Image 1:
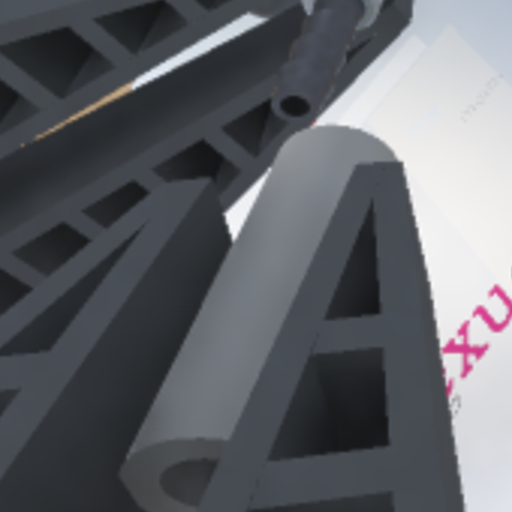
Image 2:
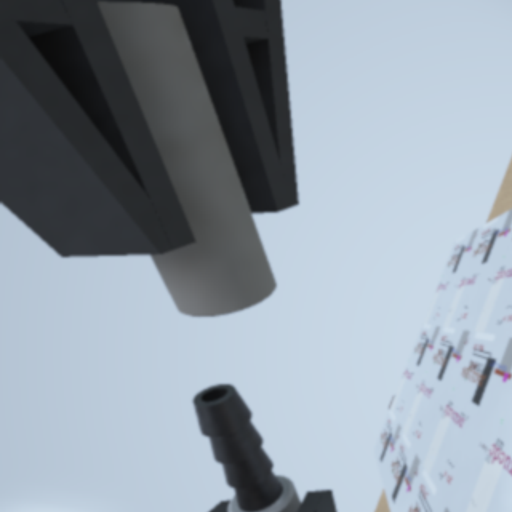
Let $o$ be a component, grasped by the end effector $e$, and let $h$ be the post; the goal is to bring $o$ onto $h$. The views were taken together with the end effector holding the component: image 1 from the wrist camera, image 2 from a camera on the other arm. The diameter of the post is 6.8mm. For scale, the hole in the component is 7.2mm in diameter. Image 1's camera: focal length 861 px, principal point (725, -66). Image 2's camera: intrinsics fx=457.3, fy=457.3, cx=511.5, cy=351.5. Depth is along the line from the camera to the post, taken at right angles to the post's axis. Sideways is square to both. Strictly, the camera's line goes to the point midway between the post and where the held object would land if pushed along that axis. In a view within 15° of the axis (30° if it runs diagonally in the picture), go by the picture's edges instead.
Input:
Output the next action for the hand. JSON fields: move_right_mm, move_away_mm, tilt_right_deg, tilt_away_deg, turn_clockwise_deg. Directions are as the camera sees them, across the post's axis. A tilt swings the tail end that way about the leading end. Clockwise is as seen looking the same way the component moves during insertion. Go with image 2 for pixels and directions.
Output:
{"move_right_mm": -6.4, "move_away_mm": -5.3, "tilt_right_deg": 2, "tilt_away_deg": 1, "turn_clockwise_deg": 0}
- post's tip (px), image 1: (295, 106)
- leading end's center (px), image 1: (341, 166)
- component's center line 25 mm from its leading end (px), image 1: (251, 385)
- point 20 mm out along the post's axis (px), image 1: (233, 242)
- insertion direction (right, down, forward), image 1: [-0.12, -0.51, 0.85]
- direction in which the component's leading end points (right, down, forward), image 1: [-0.08, -0.51, 0.86]
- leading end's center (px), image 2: (229, 296)
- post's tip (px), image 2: (214, 394)
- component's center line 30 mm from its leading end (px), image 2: (120, 41)
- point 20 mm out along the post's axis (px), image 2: (151, 258)
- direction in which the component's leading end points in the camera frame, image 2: [0.04, 0.83, 0.56]
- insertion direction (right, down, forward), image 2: [0.03, 0.85, 0.52]
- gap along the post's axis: 11 mm
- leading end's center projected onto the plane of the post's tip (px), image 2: (255, 363)
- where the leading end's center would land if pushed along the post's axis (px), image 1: (365, 96)
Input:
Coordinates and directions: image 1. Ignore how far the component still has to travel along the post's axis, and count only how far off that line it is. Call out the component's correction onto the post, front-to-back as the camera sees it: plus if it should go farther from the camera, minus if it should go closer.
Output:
+4 mm
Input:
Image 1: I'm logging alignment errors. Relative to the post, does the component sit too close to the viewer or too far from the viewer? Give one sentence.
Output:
It sits too close to the viewer.
